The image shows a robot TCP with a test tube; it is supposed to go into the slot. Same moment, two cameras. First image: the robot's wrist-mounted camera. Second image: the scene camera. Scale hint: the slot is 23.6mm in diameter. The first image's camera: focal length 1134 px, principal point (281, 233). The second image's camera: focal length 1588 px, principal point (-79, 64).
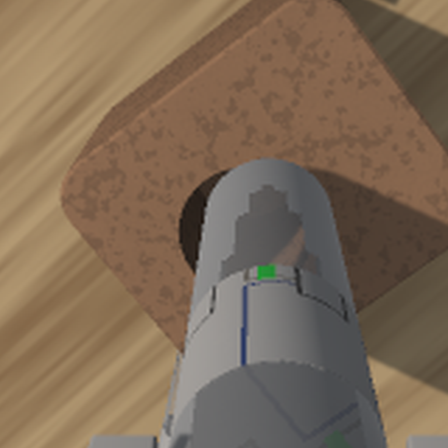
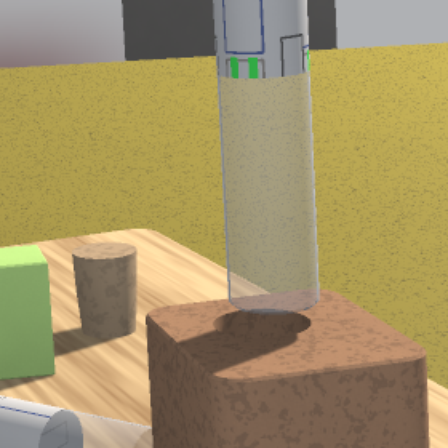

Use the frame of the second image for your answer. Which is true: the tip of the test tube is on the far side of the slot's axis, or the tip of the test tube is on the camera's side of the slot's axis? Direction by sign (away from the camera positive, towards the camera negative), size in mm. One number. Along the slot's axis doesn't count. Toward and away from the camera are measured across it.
-5.0

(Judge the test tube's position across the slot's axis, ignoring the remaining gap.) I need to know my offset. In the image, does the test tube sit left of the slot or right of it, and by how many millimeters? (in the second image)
Right of it, 3.1 mm

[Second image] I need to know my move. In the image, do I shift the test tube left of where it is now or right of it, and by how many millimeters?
Left of it, 3.1 mm
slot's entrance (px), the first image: (245, 232)
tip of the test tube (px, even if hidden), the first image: (268, 218)
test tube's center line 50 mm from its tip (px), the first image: (273, 329)
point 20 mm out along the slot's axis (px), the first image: (244, 269)
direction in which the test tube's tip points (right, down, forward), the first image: [-0.02, -0.29, 0.96]
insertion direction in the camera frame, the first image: [-0.02, -0.29, 0.96]
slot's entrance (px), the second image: (261, 323)
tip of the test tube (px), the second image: (273, 302)
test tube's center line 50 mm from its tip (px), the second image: (264, 97)
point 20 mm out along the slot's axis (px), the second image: (257, 243)
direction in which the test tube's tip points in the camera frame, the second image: [0.08, 0.99, 0.13]
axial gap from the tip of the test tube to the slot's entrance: 6.6 mm
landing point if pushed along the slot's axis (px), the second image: (275, 329)
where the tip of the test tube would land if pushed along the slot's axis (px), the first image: (268, 208)
